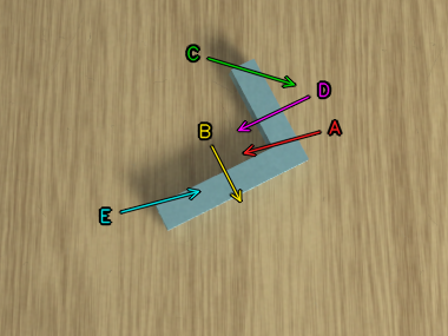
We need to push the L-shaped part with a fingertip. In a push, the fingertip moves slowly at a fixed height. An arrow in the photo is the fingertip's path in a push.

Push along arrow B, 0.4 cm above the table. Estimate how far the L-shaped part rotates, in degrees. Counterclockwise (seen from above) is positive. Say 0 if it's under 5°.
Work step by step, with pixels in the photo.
The push goes from [211, 146] to [240, 200].
In the photo, it goes mostly down.
The center of mass is at [242, 154].
The push's line passes left of the center of mass.
Pushing down, left of the center of mass, turns it counterclockwise.
Answer: 19
